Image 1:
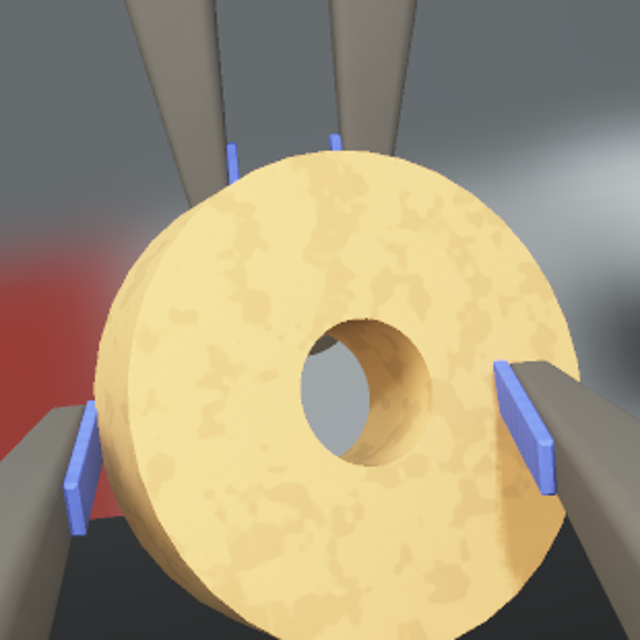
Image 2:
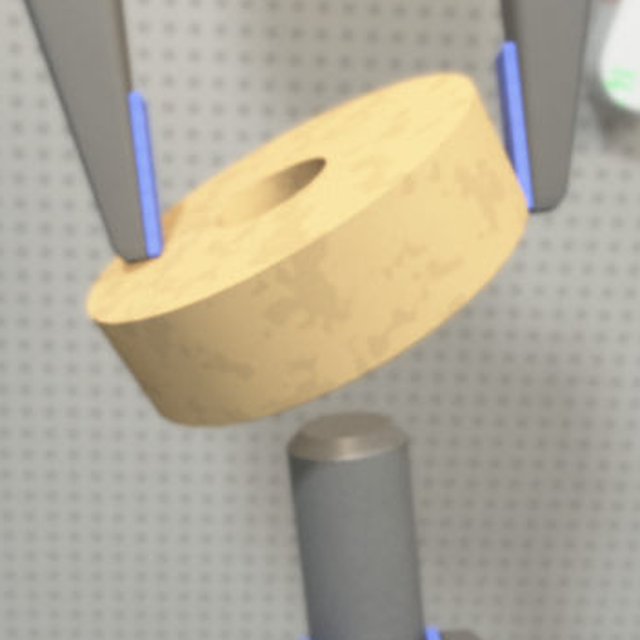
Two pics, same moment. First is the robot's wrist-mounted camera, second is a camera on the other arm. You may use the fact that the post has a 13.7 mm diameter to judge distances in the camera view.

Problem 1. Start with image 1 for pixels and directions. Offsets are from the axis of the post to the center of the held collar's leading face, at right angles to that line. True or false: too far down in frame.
True
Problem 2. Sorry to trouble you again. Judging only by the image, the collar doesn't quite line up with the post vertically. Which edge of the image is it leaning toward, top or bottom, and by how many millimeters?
Bottom, 8.7 mm
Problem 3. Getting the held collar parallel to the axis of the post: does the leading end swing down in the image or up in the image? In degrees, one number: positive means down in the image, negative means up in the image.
-13
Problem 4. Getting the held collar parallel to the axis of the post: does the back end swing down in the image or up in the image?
down
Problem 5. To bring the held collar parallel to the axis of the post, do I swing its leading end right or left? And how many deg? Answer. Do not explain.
right, 21°
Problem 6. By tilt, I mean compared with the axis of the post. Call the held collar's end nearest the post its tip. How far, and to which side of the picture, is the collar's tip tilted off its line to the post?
21° to the left
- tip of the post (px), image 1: (299, 301)
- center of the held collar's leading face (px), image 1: (310, 396)
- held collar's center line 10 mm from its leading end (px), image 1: (349, 392)
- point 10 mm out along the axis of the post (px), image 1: (301, 312)
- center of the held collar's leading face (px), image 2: (330, 295)
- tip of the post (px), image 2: (344, 424)
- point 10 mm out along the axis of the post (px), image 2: (335, 336)
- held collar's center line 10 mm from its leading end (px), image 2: (288, 223)
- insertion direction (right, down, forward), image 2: [0.13, 0.96, 0.26]
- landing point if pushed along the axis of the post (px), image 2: (341, 403)
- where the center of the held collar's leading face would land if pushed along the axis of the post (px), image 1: (306, 374)
